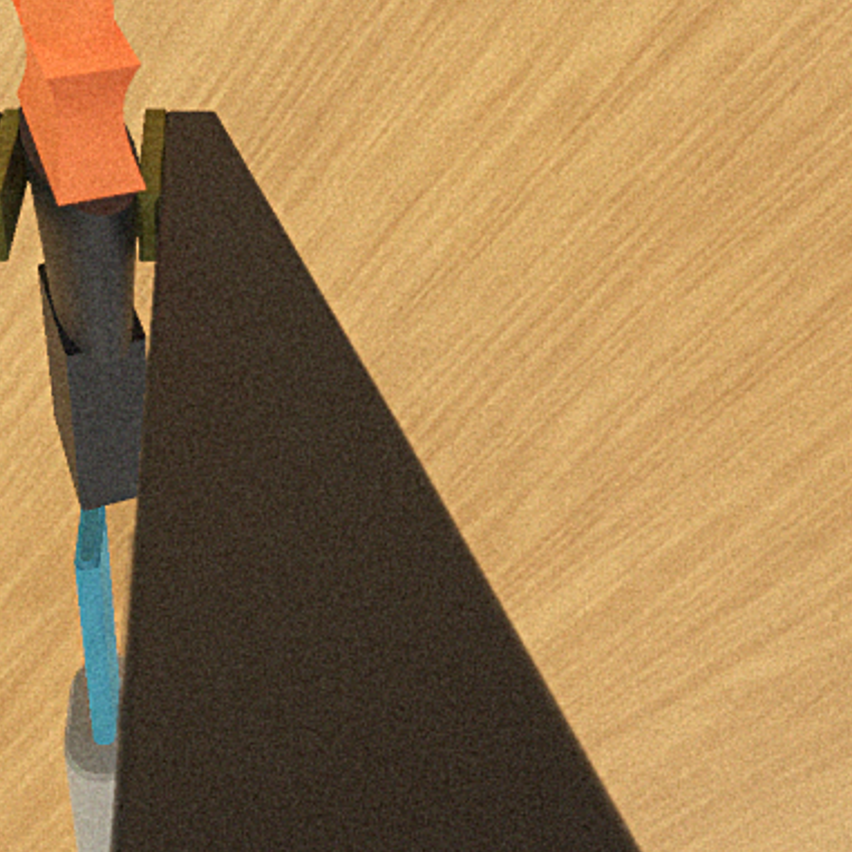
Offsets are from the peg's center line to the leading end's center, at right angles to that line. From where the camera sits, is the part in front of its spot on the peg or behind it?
behind
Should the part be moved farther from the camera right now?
No
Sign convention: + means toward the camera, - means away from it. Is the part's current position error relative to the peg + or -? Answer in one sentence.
The error is -.
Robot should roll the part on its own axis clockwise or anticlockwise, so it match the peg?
clockwise
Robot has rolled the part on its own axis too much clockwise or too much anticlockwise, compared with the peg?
anticlockwise
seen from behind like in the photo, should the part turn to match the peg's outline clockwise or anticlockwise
clockwise
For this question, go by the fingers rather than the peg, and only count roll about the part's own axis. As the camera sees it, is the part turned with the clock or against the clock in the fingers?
against
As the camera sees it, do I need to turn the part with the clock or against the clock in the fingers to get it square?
with
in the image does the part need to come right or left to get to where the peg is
left
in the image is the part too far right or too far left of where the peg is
too far right
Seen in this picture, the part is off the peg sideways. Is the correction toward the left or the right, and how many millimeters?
Toward the left, 2 mm
